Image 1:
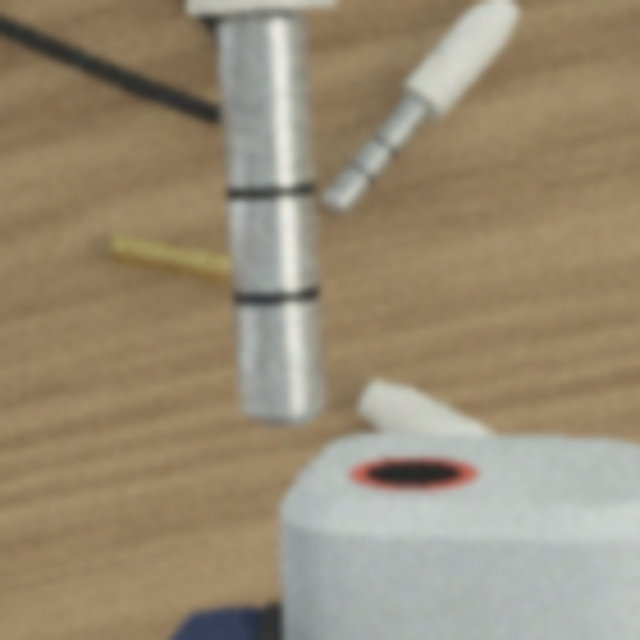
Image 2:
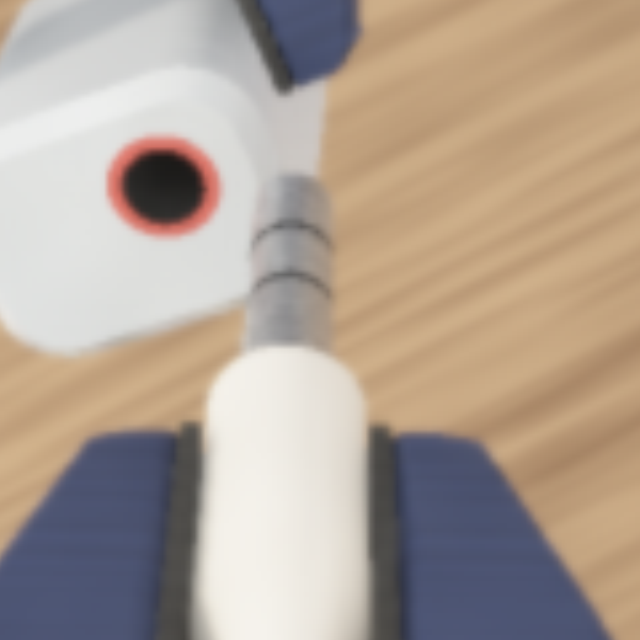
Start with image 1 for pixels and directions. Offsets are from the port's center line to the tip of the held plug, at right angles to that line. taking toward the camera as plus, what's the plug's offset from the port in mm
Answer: -5.0 mm
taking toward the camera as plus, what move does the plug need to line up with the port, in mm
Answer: +5.0 mm
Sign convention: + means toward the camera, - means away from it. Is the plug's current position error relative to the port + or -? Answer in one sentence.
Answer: The error is -.
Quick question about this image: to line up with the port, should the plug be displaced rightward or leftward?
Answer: It should be displaced rightward.
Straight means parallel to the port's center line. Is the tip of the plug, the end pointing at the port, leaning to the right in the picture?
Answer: Yes
